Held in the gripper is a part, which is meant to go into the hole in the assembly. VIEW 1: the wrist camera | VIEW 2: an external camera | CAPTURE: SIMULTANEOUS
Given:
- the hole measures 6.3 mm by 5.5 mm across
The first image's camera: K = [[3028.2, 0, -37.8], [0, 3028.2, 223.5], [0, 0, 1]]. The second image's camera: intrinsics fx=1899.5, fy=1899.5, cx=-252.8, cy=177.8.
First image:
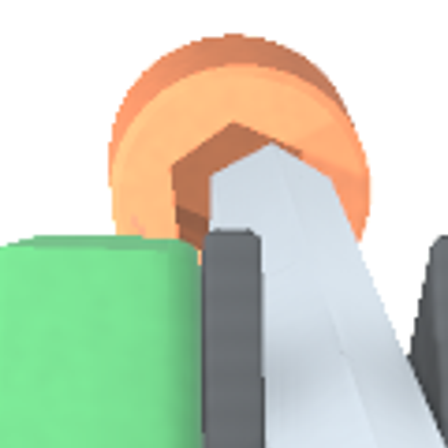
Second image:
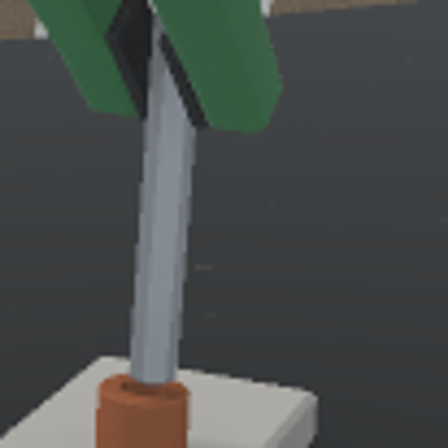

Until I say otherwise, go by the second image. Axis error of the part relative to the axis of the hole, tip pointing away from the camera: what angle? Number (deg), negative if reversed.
-3
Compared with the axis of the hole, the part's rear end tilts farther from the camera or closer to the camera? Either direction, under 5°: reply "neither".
neither
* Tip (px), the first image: x=269, y=208
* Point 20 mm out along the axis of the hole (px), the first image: x=270, y=328
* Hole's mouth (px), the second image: x=144, y=387
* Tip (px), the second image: x=152, y=379
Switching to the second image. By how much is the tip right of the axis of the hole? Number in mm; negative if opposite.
+1
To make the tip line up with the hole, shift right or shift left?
Left
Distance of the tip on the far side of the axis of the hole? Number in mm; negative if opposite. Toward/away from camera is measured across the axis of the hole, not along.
-1
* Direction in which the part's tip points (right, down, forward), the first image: [0.04, -0.19, 0.98]
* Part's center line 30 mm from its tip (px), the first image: x=323, y=389
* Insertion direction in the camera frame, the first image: [0.04, -0.24, 0.97]
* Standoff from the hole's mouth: 1 mm
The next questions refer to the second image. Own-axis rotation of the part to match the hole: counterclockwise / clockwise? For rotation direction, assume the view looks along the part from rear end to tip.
Counterclockwise
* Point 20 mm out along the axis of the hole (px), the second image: x=153, y=223
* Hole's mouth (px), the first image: x=240, y=196
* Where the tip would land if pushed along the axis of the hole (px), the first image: x=267, y=201
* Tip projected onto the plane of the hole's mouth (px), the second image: x=151, y=389
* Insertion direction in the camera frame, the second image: [0.00, 0.97, 0.23]
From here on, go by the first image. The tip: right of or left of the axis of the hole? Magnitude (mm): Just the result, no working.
Right, 1 mm
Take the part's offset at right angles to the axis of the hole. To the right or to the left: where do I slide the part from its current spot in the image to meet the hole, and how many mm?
To the left, 1 mm
